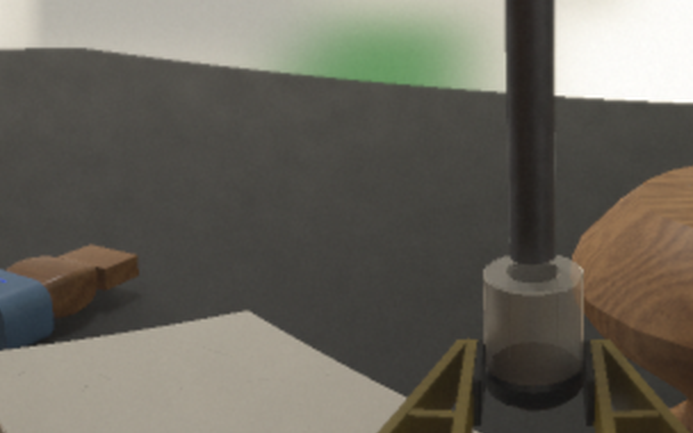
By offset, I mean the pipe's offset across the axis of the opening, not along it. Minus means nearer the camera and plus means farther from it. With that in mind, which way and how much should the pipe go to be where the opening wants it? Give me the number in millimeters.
-2.3 mm
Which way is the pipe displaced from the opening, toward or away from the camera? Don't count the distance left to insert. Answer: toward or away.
away
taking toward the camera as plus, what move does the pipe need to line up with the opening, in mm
+2.3 mm
